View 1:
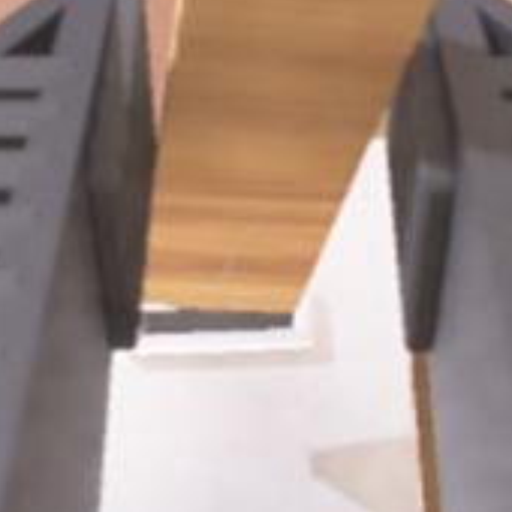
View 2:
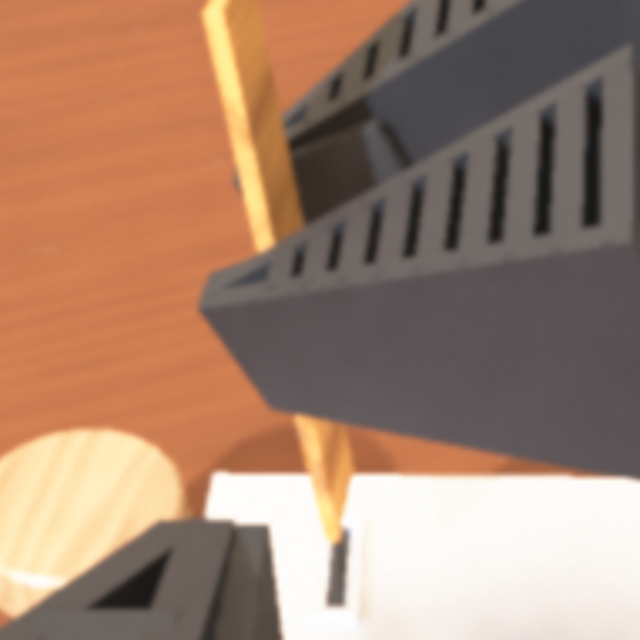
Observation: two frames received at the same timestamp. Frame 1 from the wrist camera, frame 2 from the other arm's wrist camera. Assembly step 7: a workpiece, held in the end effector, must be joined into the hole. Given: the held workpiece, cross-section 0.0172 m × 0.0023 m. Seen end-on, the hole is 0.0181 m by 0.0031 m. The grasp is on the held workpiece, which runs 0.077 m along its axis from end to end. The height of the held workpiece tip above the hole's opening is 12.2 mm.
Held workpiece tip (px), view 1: (217, 299)
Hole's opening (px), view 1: (218, 318)
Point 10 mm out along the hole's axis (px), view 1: (214, 294)
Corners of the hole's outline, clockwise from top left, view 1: (141, 308), (295, 301), (296, 328), (140, 334)
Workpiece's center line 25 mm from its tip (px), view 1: (247, 195)
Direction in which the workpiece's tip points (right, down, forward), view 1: [-0.15, 0.50, 0.86]
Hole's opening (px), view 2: (338, 562)
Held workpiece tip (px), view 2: (339, 507)
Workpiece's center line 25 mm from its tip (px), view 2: (308, 364)
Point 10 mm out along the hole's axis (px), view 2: (333, 518)
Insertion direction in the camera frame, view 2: [0.00, 0.61, 0.79]
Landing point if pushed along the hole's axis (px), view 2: (345, 561)
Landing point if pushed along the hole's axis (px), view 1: (221, 327)
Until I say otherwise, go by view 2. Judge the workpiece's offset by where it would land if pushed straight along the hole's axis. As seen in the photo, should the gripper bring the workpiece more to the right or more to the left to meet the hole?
It should bring it more to the left.
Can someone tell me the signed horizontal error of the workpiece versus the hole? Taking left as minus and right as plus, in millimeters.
+1.2 mm
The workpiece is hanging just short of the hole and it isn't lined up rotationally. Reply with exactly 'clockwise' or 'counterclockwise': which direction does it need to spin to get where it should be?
counterclockwise
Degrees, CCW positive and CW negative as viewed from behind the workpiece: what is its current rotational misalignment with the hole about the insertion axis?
-2.2°
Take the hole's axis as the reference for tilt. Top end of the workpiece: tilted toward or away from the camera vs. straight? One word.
away
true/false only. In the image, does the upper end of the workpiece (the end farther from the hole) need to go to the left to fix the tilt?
false
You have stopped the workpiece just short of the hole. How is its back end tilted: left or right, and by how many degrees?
Left, 4.7°
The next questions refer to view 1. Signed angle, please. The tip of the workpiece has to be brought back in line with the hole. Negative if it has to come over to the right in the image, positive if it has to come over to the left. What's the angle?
-8.7°
